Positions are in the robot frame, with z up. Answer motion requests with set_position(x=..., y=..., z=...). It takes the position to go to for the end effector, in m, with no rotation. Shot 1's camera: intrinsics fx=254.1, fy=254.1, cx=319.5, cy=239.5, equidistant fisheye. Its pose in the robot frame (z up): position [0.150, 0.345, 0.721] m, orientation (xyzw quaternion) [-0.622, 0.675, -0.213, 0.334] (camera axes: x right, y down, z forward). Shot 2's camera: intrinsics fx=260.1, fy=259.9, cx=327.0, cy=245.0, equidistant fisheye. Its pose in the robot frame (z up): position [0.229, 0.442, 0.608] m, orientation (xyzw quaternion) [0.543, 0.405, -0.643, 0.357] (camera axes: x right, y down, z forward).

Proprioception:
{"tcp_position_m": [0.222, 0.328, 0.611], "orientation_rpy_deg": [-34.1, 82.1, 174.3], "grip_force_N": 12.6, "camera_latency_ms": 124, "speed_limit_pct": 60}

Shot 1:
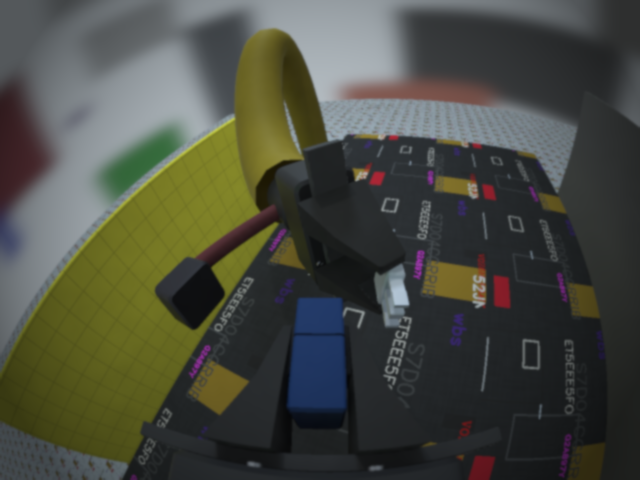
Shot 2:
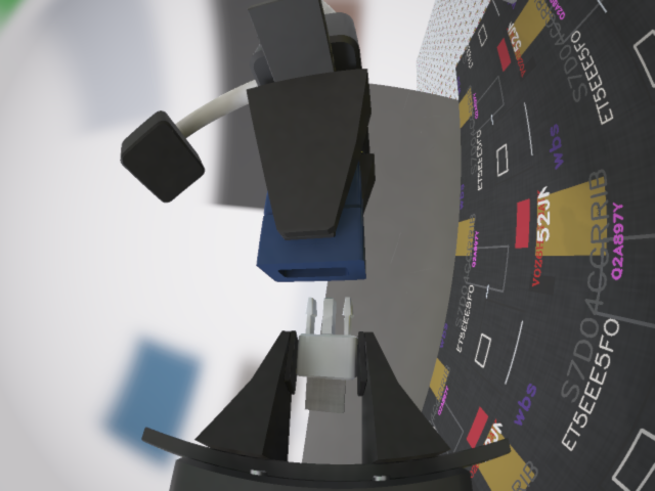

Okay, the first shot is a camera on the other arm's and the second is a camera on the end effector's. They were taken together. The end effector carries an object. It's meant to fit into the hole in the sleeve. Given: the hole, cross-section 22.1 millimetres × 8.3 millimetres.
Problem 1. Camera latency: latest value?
124 ms
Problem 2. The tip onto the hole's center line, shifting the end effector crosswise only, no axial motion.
set_position(x=0.223, y=0.363, z=0.616)
